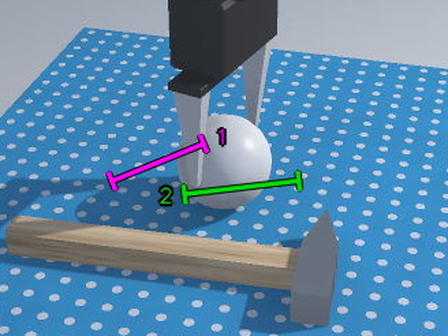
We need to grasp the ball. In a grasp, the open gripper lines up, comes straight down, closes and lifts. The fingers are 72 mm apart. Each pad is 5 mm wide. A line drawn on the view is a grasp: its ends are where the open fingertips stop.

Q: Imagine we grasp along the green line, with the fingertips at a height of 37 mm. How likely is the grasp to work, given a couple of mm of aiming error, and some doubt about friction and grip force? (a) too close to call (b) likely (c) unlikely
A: c
